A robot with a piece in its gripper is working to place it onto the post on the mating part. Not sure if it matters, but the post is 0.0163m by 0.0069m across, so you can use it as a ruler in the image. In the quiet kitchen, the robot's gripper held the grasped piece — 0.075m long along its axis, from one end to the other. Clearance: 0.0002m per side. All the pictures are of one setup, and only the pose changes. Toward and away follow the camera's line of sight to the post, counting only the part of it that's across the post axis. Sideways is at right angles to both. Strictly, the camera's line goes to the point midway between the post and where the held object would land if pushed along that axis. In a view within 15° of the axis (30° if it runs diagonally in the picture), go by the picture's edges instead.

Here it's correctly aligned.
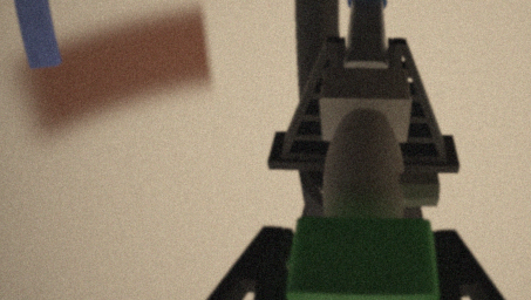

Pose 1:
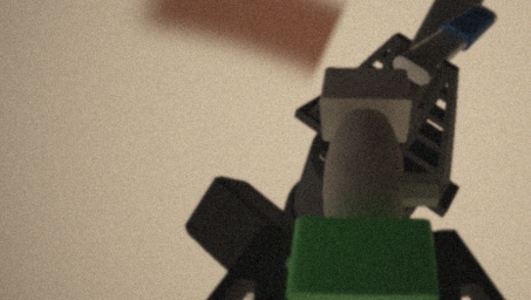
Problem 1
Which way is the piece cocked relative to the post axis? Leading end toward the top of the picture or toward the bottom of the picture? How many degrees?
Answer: 14° up
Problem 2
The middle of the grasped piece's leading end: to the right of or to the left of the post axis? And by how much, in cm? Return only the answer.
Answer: 0.48 cm left

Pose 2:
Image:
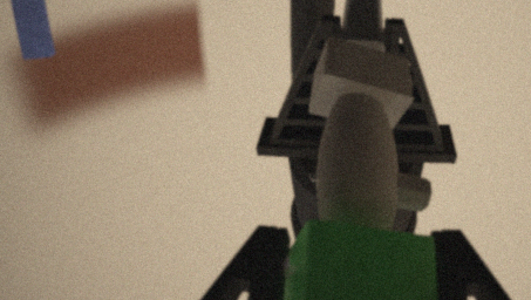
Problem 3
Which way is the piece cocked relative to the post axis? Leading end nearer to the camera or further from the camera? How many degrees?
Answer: 9° nearer
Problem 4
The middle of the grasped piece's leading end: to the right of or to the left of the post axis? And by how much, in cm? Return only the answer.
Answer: 0.00 cm

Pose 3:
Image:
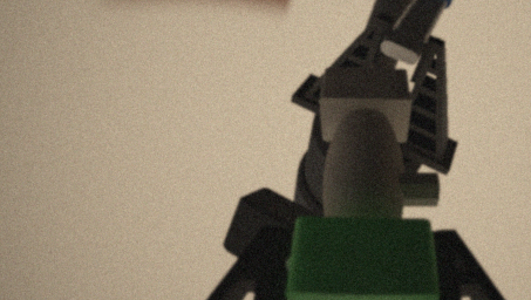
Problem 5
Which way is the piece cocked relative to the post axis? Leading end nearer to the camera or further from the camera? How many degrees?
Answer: 11° further
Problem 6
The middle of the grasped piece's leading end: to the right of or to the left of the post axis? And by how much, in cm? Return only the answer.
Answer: 0.34 cm left

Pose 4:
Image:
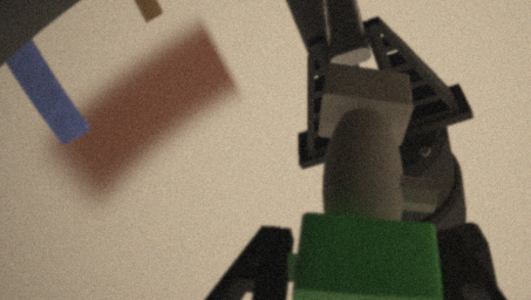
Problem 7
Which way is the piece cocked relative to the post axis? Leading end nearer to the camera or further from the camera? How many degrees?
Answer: 7° further
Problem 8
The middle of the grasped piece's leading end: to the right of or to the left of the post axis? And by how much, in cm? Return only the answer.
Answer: 0.27 cm right

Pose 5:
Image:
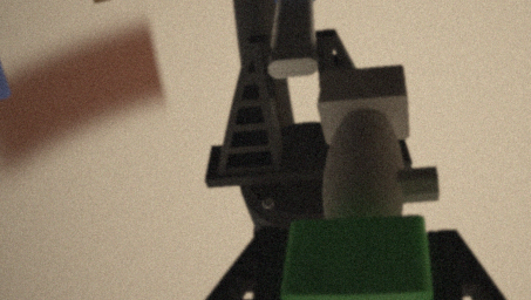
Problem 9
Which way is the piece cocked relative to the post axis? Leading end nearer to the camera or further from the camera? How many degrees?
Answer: 1° further
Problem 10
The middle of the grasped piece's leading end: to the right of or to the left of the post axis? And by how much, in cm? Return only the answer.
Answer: 2.29 cm right

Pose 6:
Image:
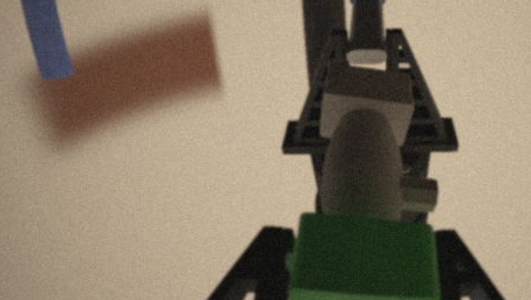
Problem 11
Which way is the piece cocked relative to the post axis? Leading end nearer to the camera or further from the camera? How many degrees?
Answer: 0°
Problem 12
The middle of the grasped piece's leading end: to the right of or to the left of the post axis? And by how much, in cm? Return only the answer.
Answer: 0.00 cm

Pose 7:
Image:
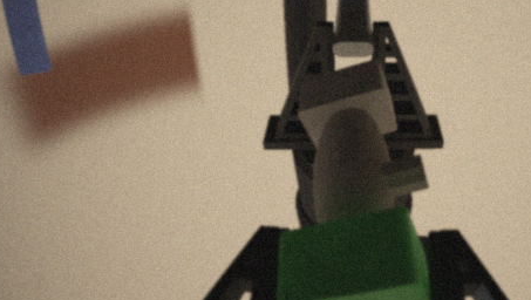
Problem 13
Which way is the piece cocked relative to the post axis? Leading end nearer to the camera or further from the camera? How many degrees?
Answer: 0°
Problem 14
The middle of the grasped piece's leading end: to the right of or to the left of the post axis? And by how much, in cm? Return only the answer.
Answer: 0.21 cm left
